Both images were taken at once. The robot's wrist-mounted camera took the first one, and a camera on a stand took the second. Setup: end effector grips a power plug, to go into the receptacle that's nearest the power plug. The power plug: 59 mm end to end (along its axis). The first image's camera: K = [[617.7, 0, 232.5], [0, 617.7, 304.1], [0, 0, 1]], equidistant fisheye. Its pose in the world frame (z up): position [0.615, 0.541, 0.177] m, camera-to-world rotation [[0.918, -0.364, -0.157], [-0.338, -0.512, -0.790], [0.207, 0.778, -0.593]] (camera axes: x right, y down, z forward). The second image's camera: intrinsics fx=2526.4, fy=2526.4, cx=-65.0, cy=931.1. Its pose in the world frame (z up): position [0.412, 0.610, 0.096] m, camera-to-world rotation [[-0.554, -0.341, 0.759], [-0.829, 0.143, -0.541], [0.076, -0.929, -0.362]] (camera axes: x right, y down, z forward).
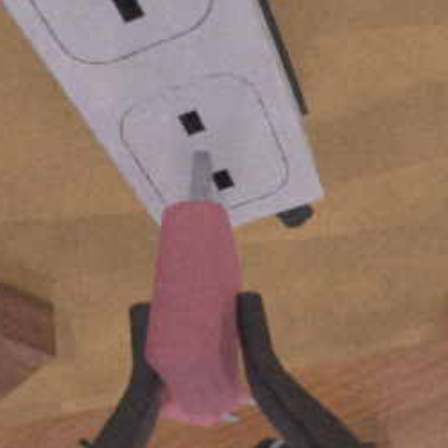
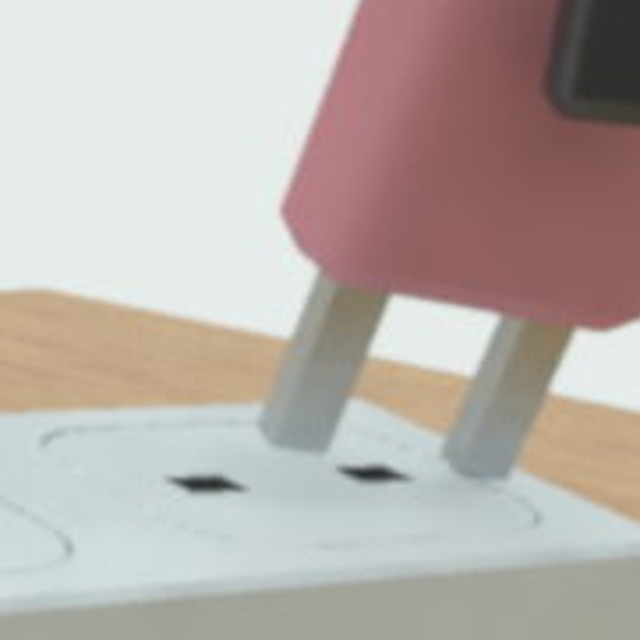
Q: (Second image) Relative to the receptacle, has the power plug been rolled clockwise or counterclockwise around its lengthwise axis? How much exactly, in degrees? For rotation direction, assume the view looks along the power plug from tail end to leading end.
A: clockwise, 12°

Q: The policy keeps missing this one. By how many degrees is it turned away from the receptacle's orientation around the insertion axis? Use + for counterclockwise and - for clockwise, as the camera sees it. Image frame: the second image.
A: -12°

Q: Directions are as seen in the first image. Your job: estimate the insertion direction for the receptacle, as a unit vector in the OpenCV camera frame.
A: [-0.10, -0.81, 0.57]

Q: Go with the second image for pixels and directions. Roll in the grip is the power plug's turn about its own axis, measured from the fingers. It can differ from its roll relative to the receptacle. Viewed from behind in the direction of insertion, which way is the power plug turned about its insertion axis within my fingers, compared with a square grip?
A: Anticlockwise

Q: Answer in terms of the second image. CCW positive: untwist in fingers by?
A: -11°

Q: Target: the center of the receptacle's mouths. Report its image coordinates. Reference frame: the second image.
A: [292, 479]

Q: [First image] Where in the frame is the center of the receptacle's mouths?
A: [207, 152]

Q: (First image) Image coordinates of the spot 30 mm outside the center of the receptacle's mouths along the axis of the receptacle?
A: [217, 237]

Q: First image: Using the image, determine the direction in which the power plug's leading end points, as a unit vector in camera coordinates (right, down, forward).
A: [0.04, -0.88, 0.47]

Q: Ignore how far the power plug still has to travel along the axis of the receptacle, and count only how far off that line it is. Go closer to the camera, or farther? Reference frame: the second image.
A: Closer.

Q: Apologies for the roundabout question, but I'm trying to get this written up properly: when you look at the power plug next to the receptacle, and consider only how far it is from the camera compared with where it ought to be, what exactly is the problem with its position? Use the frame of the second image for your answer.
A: It's too far from the camera

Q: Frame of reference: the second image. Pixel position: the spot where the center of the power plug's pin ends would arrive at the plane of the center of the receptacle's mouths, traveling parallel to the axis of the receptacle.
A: [376, 484]

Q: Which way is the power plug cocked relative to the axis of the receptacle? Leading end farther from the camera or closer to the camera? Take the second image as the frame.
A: farther

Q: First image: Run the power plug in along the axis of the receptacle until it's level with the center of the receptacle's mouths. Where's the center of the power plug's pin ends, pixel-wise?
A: [209, 177]

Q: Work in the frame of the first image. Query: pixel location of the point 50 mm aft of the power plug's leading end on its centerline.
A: [196, 355]

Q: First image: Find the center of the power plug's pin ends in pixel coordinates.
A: [210, 184]

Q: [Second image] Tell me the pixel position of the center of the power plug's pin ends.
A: [382, 457]

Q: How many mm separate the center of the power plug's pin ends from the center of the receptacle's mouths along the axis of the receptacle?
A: 3 mm

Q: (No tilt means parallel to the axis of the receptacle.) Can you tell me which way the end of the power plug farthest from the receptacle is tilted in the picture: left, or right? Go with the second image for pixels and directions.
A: Right

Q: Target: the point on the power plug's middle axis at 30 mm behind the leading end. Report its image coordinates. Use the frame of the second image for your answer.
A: [505, 170]

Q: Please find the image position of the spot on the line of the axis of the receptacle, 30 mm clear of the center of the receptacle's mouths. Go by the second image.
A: [356, 171]

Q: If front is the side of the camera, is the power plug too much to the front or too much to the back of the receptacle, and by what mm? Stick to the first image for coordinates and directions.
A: Too much to the back, 9 mm.
